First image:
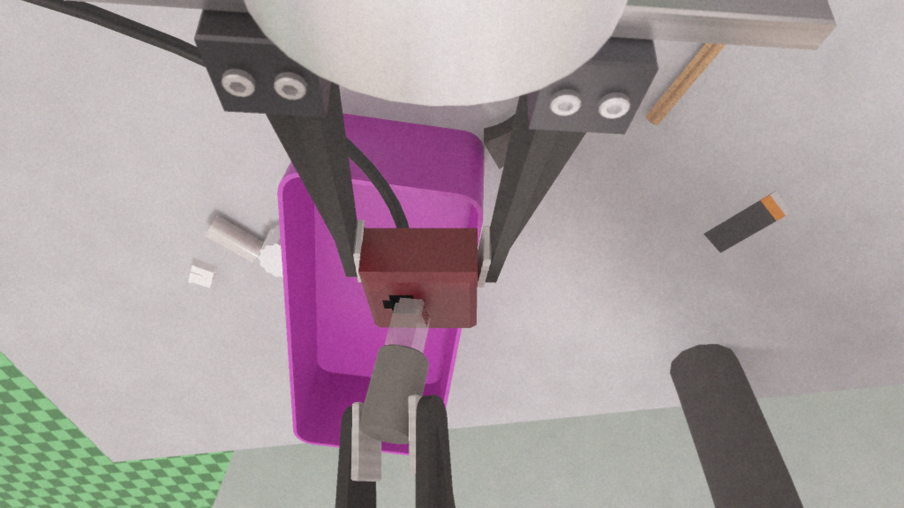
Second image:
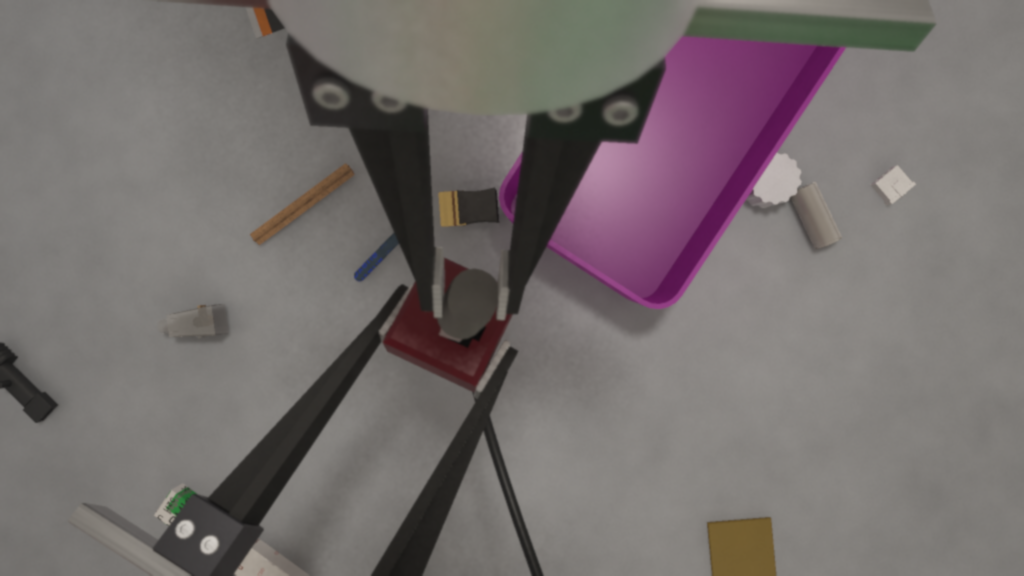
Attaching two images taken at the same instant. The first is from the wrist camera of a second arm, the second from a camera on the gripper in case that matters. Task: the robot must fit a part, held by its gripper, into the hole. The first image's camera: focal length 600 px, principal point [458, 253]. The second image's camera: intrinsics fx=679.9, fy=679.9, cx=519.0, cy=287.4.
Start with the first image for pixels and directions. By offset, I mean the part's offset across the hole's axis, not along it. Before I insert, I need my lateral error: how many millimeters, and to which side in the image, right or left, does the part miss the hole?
3.9 mm, right
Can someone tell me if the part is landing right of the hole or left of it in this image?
It's landing right of it.
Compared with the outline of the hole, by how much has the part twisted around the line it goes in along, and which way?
Anticlockwise, 7.9°.
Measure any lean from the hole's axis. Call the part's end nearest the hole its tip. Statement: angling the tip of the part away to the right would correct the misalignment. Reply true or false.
false
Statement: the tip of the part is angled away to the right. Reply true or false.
true
